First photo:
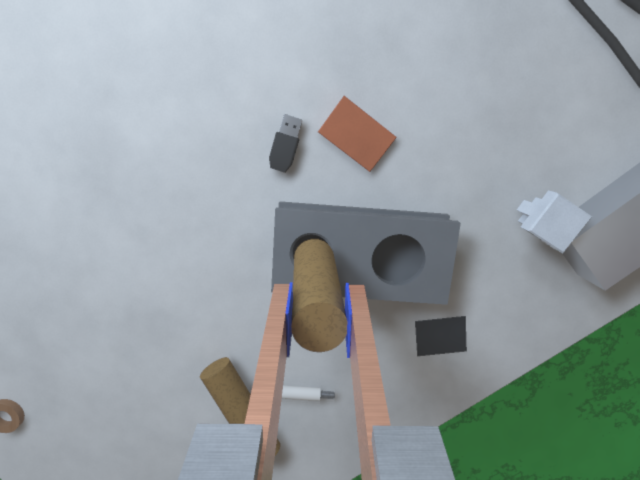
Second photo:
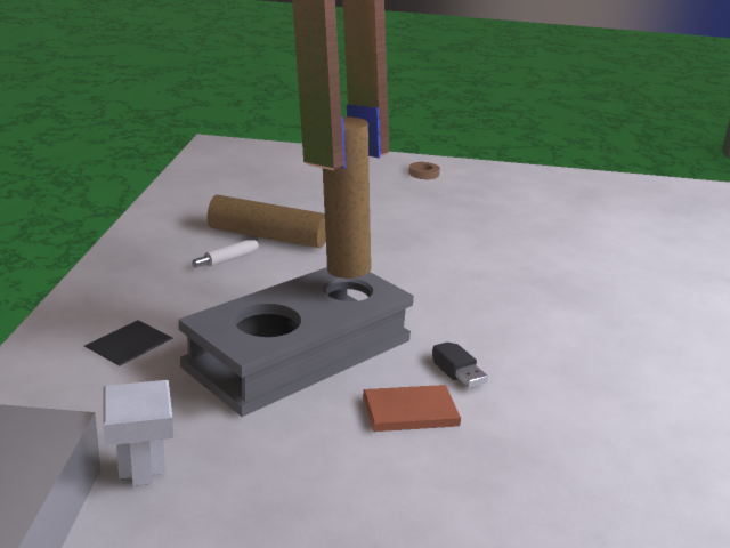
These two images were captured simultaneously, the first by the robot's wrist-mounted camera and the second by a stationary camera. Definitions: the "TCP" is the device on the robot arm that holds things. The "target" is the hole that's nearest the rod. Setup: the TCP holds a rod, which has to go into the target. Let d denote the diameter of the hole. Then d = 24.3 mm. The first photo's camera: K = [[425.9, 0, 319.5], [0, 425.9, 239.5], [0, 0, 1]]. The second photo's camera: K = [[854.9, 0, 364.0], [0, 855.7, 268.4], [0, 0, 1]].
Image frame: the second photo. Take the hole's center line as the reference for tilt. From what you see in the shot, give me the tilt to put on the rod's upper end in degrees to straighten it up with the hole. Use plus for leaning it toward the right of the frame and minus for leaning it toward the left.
5°
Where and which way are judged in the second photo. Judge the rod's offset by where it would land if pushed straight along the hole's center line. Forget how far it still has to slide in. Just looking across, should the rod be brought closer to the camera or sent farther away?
farther away
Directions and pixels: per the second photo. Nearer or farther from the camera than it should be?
nearer
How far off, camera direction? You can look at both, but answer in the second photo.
3 mm too close to the camera.
